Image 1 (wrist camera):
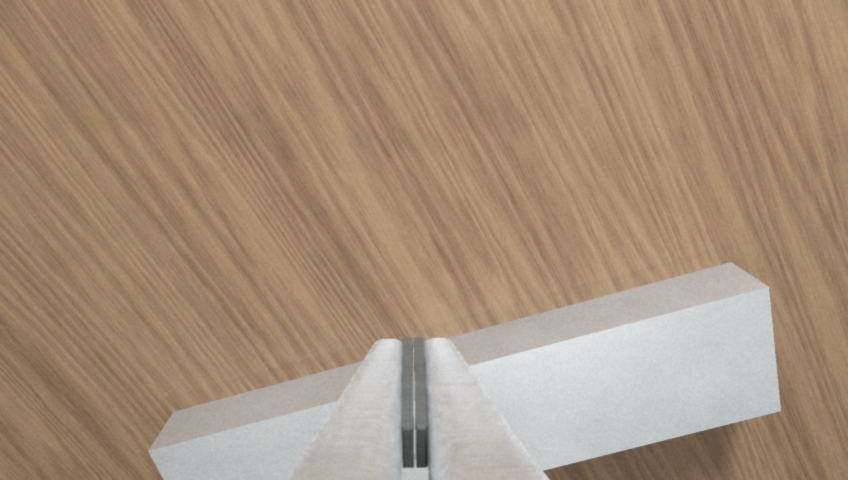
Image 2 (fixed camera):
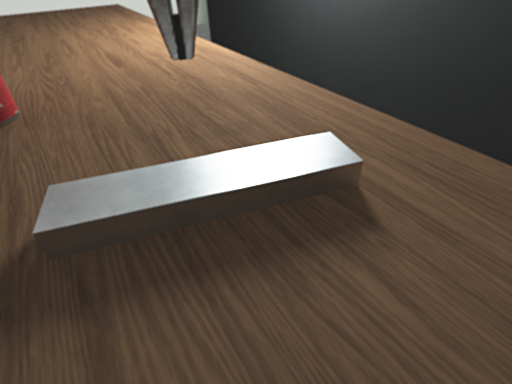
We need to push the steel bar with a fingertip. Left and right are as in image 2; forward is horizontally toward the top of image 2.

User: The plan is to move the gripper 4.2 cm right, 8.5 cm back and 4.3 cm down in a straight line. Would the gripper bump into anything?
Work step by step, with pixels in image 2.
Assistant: Path of the gripper's tip: [183, 58] to [249, 190]
Height above the table: 7.1 cm to 2.7 cm
Nothing is in the way.
Answer: No
